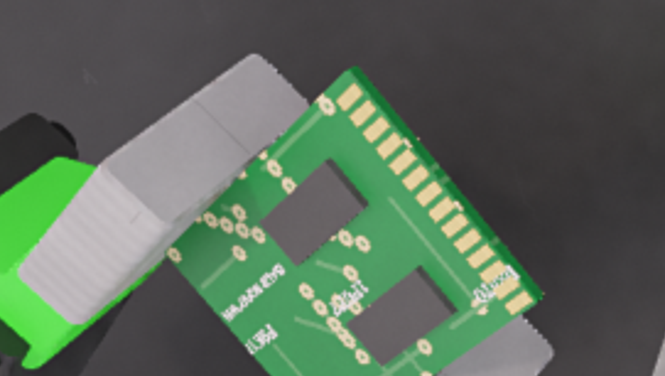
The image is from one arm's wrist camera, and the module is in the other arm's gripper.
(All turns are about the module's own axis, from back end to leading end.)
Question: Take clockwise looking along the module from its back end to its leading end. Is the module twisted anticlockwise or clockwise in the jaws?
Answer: Anticlockwise
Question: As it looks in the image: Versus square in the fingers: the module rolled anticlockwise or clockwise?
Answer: Clockwise
